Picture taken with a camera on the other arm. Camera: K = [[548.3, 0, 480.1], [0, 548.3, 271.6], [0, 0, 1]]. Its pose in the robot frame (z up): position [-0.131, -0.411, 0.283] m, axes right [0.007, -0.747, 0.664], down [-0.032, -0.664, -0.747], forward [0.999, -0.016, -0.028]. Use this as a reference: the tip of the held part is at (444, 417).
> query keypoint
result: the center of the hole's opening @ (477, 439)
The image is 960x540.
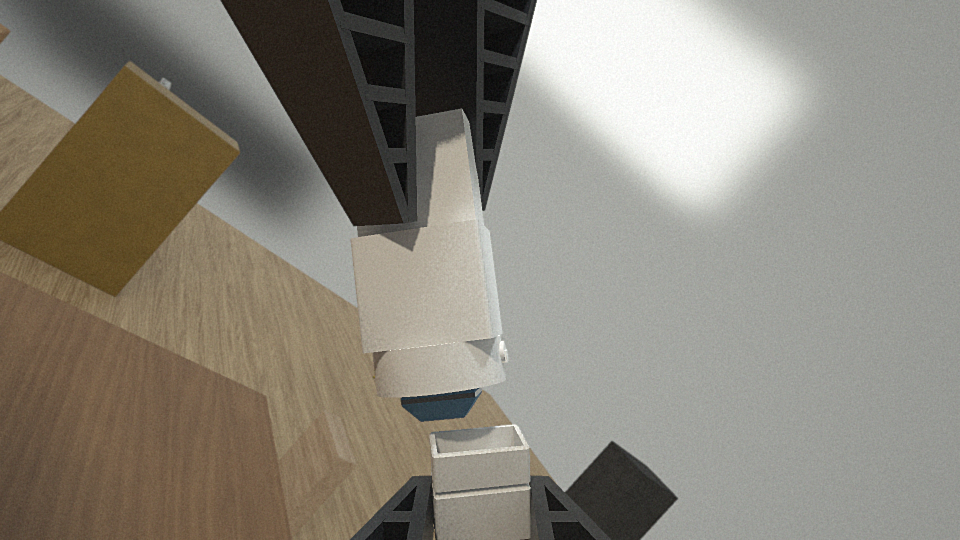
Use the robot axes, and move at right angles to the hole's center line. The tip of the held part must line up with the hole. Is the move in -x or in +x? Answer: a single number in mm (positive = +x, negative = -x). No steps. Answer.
-6.2
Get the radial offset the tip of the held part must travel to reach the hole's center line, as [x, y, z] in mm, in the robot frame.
[-6.2, -6.3, 5.2]
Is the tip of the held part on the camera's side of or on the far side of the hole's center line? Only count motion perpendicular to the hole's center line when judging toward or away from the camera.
Far side
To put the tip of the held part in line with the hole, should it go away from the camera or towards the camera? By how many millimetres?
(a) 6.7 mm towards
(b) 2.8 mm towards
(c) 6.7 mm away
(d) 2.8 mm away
a
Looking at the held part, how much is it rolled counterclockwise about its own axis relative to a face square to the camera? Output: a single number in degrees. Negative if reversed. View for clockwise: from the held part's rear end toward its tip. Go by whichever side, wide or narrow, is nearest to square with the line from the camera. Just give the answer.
-14
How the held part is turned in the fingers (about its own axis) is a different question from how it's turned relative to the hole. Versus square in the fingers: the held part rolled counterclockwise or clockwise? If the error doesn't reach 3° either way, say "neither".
Counterclockwise
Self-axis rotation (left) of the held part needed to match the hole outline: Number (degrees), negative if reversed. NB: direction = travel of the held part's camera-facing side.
-16
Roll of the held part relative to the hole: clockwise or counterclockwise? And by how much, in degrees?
16° clockwise
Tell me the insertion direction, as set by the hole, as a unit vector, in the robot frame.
[0.08, -0.69, -0.72]
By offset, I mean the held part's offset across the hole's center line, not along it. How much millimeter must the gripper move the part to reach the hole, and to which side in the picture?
7.8 mm to the right
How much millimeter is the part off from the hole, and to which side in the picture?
7.8 mm to the left
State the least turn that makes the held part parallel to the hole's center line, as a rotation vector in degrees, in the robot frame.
[5, -8, 8]
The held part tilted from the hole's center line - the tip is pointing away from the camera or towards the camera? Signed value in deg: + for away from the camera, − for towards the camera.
-11
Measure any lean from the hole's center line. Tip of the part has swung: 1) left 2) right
2
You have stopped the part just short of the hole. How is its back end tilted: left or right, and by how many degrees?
Left, 5°
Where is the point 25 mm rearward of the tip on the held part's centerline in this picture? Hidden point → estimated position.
(433, 318)
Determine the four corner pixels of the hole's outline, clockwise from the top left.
(434, 433), (513, 425), (523, 445), (437, 453)
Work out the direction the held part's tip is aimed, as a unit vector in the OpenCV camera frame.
[0.12, 0.99, -0.08]
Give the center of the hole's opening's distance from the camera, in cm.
13.8 cm
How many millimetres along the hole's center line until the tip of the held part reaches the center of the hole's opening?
3.2 mm
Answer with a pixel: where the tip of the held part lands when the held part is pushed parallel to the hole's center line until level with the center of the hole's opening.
(445, 429)
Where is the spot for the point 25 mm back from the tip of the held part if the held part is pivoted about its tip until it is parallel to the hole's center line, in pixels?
(440, 319)
